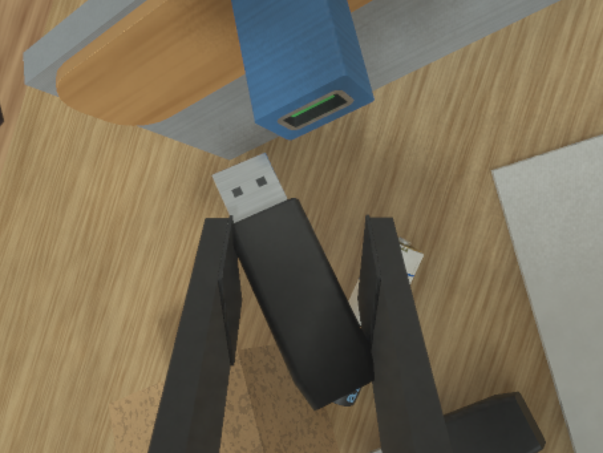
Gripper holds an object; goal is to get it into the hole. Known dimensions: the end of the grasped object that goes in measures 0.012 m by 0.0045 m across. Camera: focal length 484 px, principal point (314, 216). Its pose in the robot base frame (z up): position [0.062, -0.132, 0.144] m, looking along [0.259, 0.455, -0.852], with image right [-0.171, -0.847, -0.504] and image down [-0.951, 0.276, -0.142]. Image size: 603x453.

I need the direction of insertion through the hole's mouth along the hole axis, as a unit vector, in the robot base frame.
[1.00, 0.04, 0.00]
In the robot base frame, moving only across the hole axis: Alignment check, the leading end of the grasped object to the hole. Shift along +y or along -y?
-y
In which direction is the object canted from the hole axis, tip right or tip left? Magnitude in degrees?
14° left
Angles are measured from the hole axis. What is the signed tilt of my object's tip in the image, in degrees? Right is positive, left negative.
-14°
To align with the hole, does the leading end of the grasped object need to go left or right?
Right
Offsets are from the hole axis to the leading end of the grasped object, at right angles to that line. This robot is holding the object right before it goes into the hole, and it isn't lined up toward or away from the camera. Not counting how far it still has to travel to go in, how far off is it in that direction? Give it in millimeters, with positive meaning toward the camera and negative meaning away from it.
-10.2 mm
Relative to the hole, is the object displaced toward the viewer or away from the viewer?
Away from the viewer
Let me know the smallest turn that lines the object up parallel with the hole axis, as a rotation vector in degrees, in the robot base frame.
[0, 10, -10]
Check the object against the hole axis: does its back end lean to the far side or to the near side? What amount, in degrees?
3° to the far side
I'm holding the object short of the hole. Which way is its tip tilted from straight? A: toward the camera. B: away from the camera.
A
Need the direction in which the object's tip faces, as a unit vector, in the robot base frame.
[0.96, 0.22, 0.17]
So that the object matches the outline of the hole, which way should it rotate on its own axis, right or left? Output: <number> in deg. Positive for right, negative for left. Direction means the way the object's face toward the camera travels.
-33
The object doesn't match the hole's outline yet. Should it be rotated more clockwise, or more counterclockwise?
It should be rotated more counterclockwise.
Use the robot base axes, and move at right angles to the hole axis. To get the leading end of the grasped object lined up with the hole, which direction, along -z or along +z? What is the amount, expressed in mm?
0.2 mm +z
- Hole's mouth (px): (315, 111)
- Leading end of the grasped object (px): (239, 166)
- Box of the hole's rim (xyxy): [282, 92, 348, 127]
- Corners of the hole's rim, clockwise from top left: (282, 120), (336, 92), (348, 101), (295, 127)
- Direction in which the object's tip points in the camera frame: [-0.43, -0.88, 0.21]
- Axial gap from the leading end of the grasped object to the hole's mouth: 3.8 mm
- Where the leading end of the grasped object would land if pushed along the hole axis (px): (236, 150)
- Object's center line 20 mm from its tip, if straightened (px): (255, 258)
